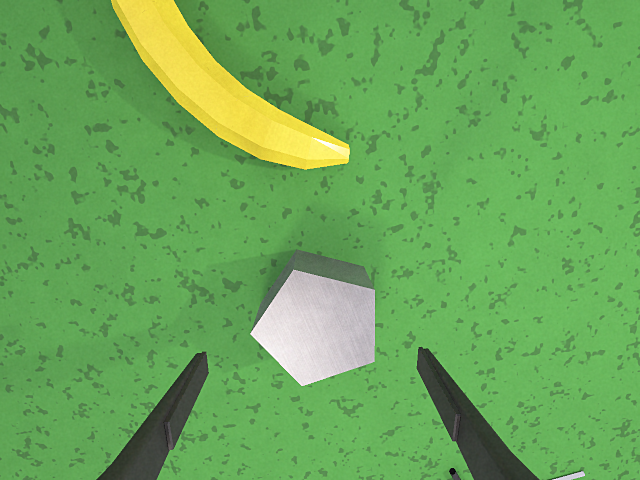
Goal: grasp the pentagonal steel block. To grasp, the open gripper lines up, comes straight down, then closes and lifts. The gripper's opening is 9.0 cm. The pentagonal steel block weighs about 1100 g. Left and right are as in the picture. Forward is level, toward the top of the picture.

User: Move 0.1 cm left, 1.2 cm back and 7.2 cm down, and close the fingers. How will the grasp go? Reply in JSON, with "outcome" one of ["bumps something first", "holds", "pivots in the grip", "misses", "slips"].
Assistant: {"outcome": "holds"}
